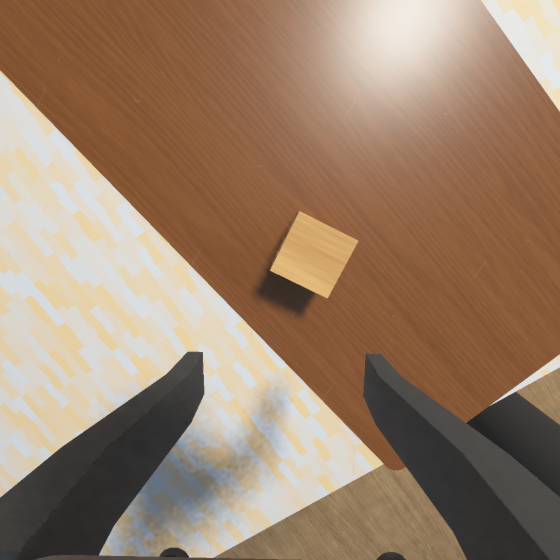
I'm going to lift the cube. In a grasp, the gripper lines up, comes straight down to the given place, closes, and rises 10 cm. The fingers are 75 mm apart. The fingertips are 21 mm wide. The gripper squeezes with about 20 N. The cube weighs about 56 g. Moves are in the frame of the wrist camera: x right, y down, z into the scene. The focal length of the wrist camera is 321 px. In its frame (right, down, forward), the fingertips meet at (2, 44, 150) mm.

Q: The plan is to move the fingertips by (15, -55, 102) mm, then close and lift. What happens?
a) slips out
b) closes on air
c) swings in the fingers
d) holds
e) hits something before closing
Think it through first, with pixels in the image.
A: Open fingertips: (253, 265) and (349, 266)
Their height above the table: 17 mm
Way in: clear.
The fingers overlap it by 28 mm from their tips.
Width at the pads: 53 mm
Once gripped, the pads press on it about 10° from head-on.
Weight: about 56 g
Center of mass: (311, 252), 12 mm horizontally from the middle of where it's gripped
The pads can hold that.
Answer: d
